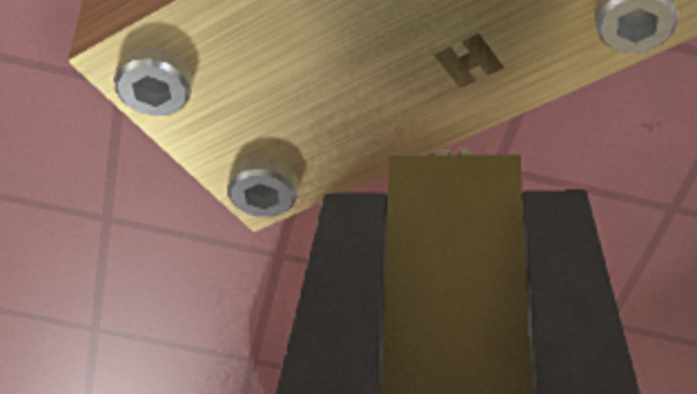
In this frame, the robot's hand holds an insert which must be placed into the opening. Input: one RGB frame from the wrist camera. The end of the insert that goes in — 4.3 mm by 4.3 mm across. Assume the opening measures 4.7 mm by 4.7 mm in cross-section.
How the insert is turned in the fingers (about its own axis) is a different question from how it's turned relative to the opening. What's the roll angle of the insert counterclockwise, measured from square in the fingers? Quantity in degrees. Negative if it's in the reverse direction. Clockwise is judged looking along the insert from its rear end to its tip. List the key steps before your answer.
Across its tip, its midline runs from (443, 156) to (465, 156)
Square in the fingers, that would run from (443, 156) to (465, 156)
So it's rolled about 0°
So: 0
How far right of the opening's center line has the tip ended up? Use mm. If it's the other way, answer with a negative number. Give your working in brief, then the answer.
Tip at (454, 156), opening at (469, 61)
Gap along the axis ≈ 5.7 mm
Pushed straight in, it lands at (454, 112)
Its miss has a component of 15.7 px left
Scale that way ≈ 10.99 px/mm
Offset = 15.7 / 10.99 = 1.4 mm
So: -1.4
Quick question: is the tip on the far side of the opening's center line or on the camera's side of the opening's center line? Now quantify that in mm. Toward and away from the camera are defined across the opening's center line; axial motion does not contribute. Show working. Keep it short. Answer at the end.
Tip at (454, 156), opening at (469, 61)
Gap along the axis ≈ 5.7 mm
Pushed straight in, it lands at (454, 112)
Its miss has a component of 50.5 px away from the camera
Scale that way ≈ 8.25 px/mm
Offset = 50.5 / 8.25 = 6.1 mm
So: 6.1 mm to the far side
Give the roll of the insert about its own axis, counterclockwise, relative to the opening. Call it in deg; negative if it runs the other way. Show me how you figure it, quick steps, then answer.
Across its tip, its midline runs from (443, 156) to (465, 156)
Matched to the opening, that would run from (444, 160) to (464, 152)
So it's rolled about 31° clockwise
So: -31
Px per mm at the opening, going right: 11.2
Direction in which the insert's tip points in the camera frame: [0.02, -0.81, 0.59]
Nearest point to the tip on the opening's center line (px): (470, 106)
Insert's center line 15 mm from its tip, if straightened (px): (455, 285)
